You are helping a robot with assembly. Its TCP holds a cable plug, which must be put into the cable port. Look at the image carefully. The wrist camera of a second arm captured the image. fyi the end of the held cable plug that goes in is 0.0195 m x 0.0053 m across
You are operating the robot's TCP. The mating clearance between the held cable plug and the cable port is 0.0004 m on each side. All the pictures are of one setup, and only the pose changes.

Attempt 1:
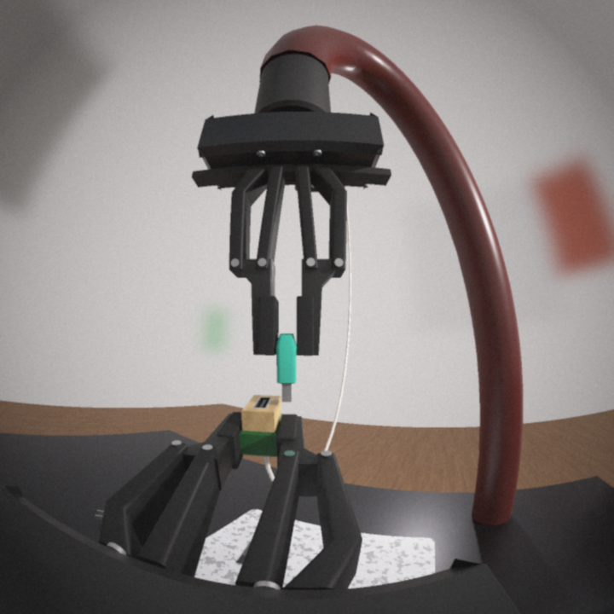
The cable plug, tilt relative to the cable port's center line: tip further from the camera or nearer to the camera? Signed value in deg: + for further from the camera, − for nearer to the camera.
0
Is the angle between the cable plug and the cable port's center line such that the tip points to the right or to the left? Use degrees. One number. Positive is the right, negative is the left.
0
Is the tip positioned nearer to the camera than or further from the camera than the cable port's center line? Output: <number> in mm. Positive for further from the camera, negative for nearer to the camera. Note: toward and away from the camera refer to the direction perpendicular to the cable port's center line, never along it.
1.4
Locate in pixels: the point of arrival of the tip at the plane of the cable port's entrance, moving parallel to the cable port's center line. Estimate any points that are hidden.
(287, 401)

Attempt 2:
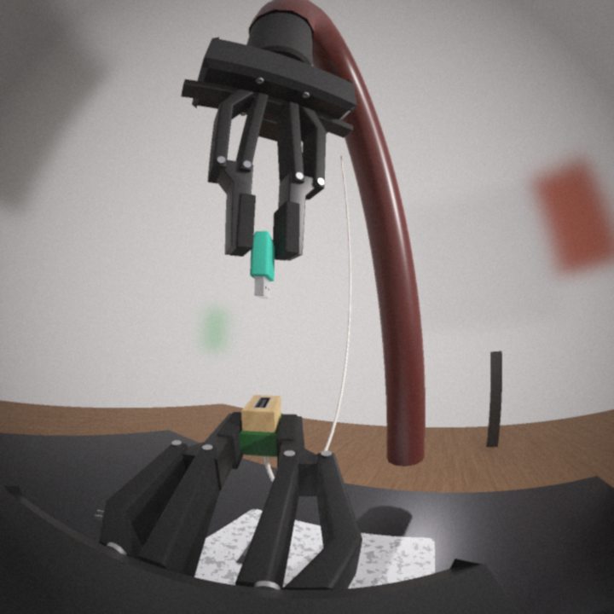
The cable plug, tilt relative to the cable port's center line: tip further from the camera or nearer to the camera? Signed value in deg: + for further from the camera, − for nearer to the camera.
0
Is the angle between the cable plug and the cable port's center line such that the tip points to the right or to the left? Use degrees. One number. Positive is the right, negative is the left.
0
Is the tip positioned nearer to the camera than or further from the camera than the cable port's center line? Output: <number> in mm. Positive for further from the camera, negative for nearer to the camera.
2.6
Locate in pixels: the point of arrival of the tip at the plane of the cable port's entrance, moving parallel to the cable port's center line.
(263, 401)

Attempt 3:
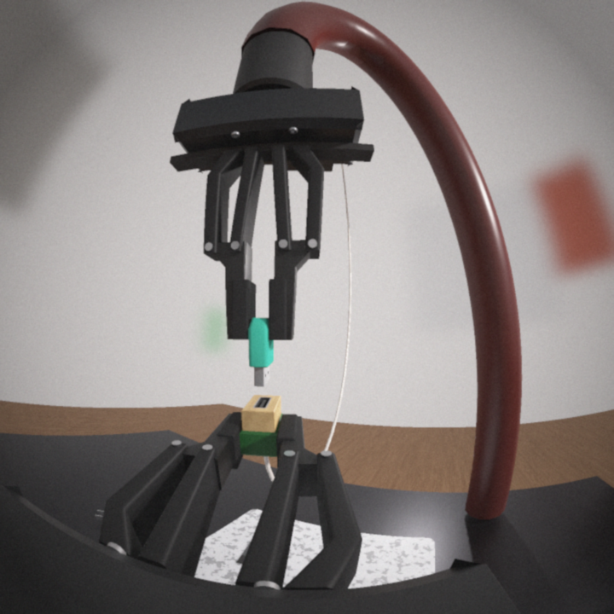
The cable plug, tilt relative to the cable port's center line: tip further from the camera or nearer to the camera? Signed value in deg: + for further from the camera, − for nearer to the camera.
0
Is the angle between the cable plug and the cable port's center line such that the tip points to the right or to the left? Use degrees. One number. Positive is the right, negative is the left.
0
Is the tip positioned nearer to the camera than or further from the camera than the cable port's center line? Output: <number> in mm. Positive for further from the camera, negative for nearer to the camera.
0.2
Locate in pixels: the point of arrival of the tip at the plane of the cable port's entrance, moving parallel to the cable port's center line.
(262, 402)

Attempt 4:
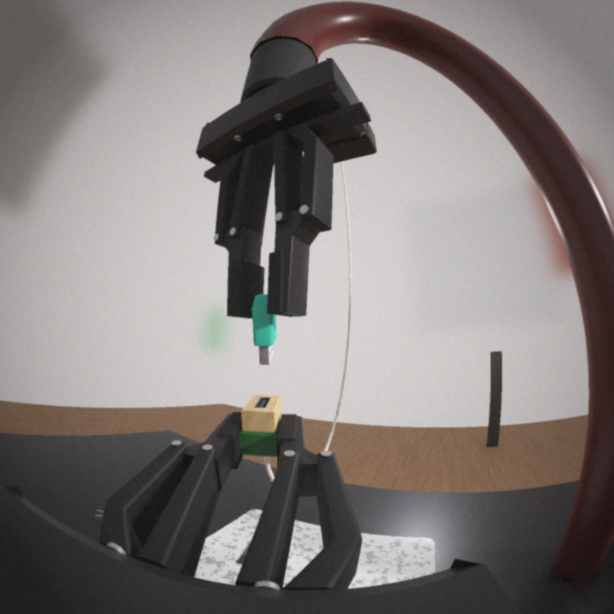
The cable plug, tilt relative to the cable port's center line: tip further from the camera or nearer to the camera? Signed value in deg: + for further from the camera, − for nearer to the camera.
8
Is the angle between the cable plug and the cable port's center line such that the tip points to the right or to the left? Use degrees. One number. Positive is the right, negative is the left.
2
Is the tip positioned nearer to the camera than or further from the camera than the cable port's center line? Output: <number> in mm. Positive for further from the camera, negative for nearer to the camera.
2.2
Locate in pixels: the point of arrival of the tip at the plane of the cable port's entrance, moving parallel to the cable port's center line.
(267, 401)

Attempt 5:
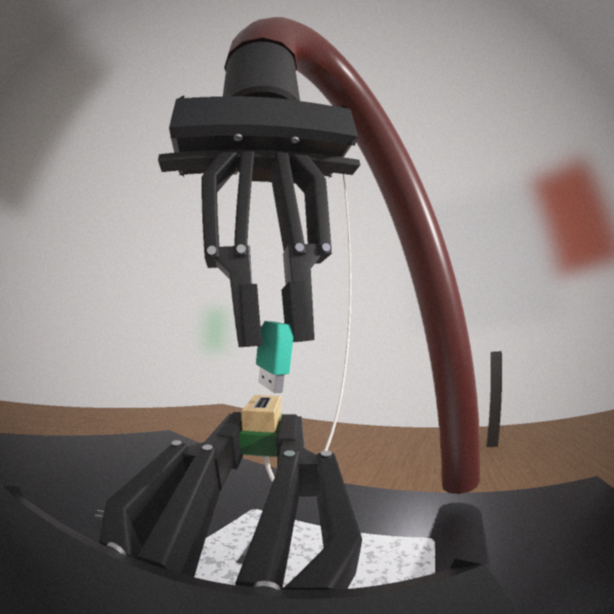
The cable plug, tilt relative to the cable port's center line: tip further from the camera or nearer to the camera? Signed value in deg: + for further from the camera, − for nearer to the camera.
4
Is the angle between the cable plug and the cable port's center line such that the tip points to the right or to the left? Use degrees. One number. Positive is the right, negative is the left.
-6
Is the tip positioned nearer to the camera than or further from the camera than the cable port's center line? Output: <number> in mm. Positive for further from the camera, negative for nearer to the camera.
-2.0
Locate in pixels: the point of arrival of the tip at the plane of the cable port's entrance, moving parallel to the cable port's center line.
(270, 403)

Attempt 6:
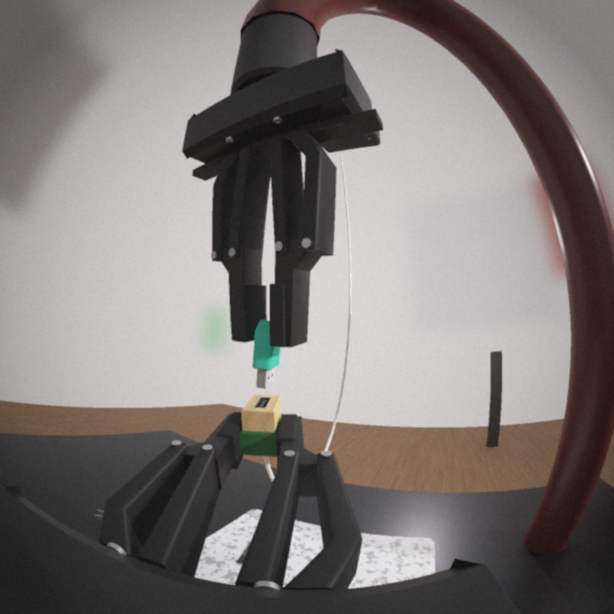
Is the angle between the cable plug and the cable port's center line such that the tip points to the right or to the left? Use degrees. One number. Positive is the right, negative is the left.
-5
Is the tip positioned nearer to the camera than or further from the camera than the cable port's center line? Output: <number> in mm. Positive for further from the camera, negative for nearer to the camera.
1.9
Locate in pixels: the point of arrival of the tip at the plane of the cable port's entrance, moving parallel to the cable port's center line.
(265, 401)

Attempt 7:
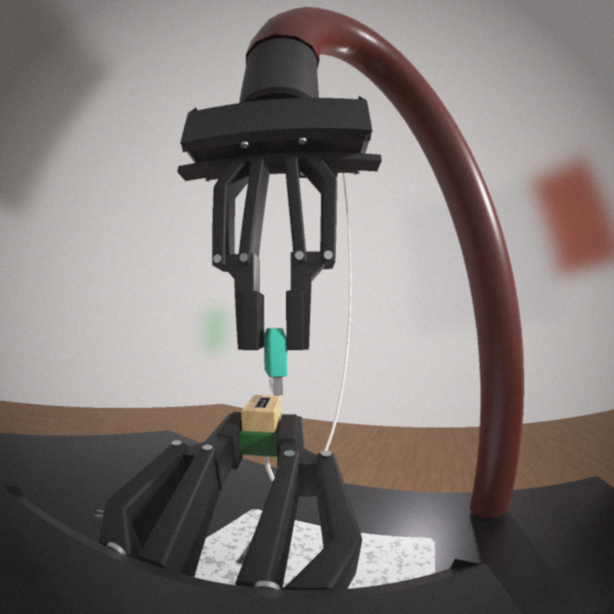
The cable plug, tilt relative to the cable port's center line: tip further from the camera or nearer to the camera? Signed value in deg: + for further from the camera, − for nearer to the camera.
0
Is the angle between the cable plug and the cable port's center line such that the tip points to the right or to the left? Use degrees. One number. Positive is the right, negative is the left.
1
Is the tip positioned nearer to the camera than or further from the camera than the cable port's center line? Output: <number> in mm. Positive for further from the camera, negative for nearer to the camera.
2.2
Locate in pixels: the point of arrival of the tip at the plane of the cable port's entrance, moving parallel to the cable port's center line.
(276, 401)

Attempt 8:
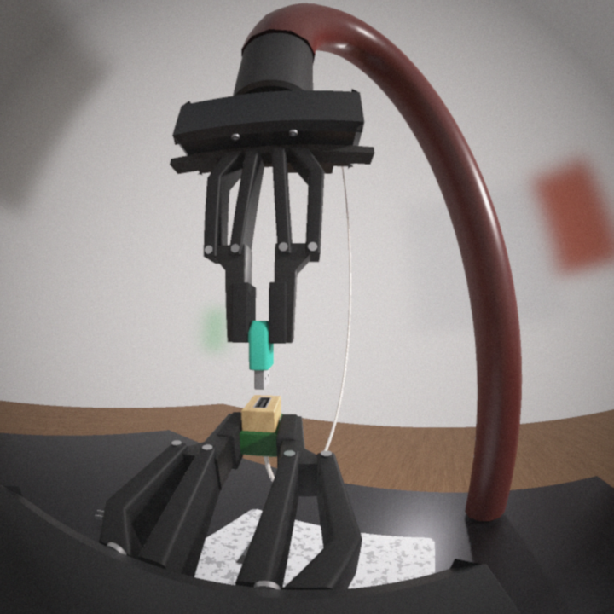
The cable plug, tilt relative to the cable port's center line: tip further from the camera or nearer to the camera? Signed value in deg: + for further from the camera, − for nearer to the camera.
0
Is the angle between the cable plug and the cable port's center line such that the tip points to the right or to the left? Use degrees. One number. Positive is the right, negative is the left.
0
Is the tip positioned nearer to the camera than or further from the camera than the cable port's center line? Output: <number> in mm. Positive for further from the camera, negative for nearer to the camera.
0.0
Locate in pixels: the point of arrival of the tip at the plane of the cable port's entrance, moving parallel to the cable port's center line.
(262, 402)
